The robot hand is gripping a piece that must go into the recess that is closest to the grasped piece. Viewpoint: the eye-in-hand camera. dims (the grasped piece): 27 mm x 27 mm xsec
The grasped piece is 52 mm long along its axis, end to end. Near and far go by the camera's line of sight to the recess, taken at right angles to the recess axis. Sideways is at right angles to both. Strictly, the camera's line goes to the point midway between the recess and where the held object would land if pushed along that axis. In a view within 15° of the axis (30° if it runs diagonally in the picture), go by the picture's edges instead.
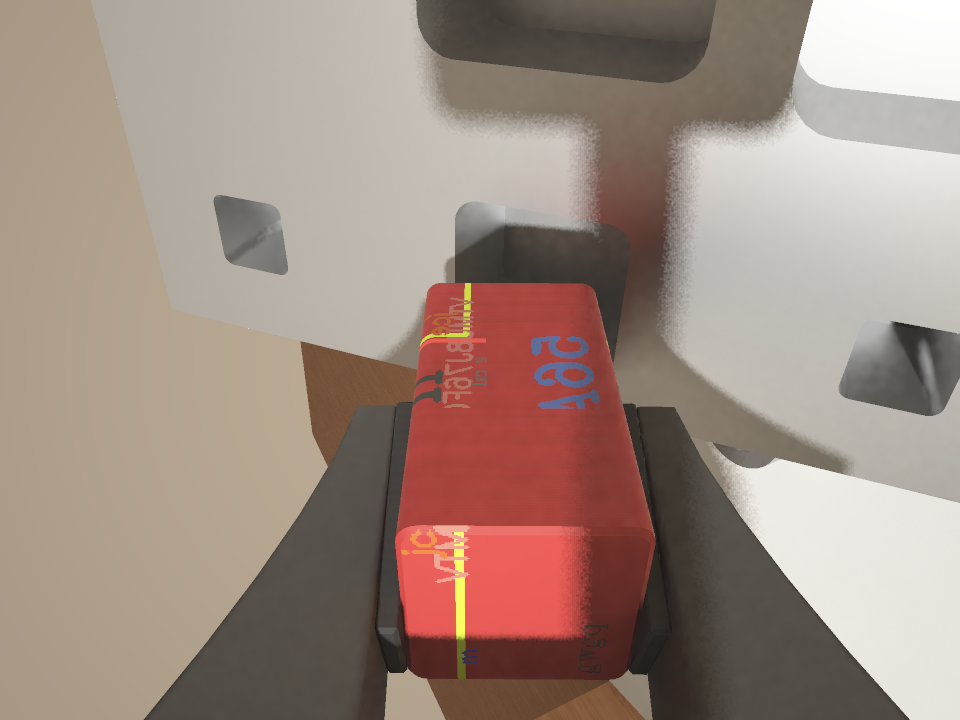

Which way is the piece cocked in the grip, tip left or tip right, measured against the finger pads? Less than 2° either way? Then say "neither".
neither
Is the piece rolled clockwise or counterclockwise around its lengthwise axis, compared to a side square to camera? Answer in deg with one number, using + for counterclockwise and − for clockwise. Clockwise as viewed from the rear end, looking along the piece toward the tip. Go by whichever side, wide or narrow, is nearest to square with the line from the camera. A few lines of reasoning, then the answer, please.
Across its tip, its midline runs from (433, 350) to (585, 351)
Square to the camera, that would run from (433, 354) to (585, 347)
So it's rolled about 4° clockwise
So: -4
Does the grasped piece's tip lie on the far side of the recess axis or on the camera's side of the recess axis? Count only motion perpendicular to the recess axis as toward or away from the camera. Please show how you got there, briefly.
Tip at (509, 351), recess at (535, 293)
Gap along the axis ≈ 10.7 mm
Pushed straight in, it lands at (528, 319)
Its miss has a component of 26.0 px away from the camera
Scale that way ≈ 4.67 px/mm
Offset = 26.0 / 4.67 = 5.6 mm
So: far side
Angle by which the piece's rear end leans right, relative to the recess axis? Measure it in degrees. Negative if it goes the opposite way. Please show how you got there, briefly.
Tip at (509, 351)
50 mm back along its center line: (521, 601)
If it were straight, that would be at (369, 576)
The difference has a component of 138.9 px right
At about 8.71 px/mm, that's 138.9 / 8.71 = 15.9 mm
Its rear end leans asin(15.9 / 50) = 19° that way, so its tip points left
So: 19
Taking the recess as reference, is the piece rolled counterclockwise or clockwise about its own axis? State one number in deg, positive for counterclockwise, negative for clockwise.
1
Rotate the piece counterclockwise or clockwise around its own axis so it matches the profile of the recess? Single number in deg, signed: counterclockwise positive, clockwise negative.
-1
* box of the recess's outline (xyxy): [454, 197, 633, 382]
